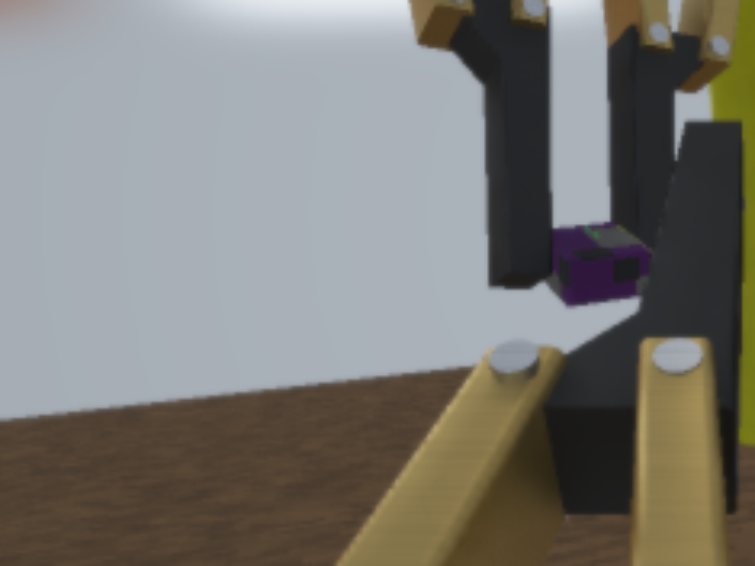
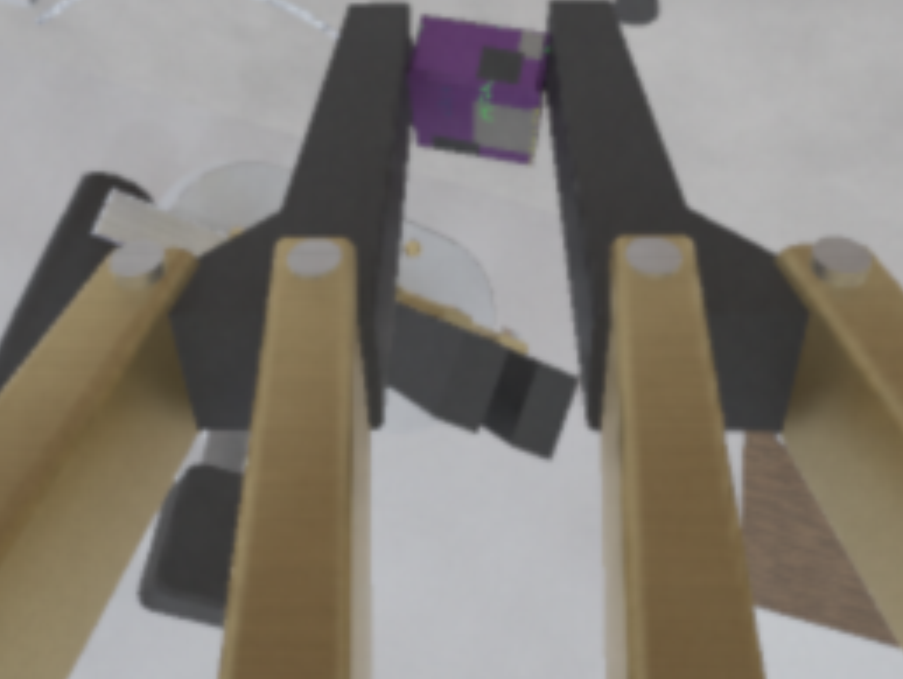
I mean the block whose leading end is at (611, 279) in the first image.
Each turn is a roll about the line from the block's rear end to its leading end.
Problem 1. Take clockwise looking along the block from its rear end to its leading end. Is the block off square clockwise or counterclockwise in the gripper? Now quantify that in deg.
11 deg clockwise
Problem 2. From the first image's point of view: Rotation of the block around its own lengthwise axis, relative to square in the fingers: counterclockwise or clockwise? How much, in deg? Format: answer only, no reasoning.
11 deg counterclockwise
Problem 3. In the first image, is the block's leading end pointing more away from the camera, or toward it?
toward
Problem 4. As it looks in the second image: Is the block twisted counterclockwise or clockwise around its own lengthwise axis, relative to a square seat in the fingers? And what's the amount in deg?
11 deg clockwise
